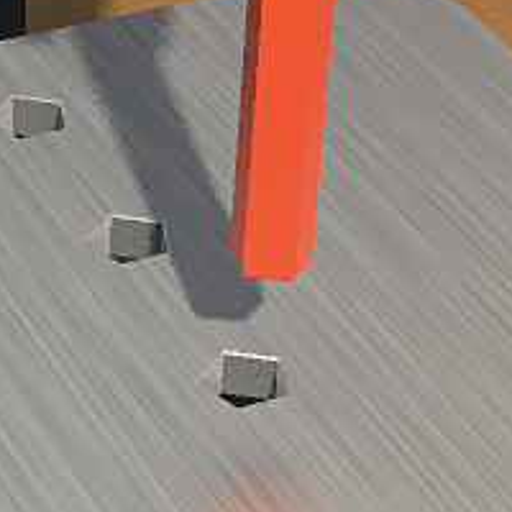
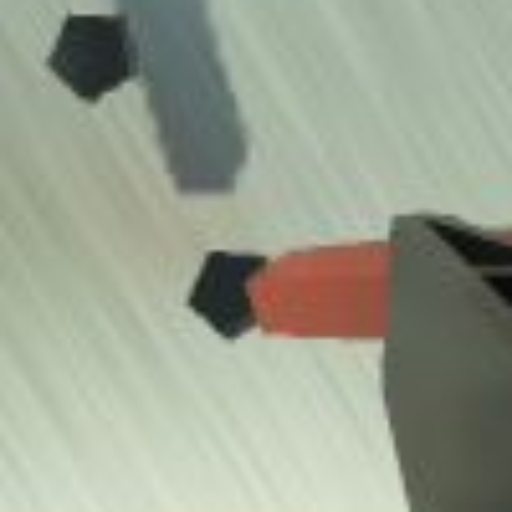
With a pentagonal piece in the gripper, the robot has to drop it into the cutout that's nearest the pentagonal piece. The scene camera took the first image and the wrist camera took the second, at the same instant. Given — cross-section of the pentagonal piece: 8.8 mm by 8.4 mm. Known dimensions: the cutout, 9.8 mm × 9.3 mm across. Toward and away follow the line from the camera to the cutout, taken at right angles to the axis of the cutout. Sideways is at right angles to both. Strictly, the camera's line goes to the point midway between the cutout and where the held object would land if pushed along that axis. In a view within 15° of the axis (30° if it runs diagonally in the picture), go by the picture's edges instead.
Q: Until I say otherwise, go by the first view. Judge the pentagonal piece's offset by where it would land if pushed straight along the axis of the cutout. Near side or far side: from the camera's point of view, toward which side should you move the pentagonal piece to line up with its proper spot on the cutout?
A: Near side
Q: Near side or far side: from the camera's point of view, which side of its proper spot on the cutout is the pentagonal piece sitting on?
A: Far side
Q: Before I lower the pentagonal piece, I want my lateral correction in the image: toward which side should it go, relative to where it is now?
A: The left.
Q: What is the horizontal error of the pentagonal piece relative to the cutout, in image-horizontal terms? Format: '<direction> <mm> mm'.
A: right 2 mm
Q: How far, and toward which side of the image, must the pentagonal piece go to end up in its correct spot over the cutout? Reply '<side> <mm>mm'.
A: left 2mm
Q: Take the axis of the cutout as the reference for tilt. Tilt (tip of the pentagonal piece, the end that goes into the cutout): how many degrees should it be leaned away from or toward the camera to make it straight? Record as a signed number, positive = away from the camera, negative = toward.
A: 7°
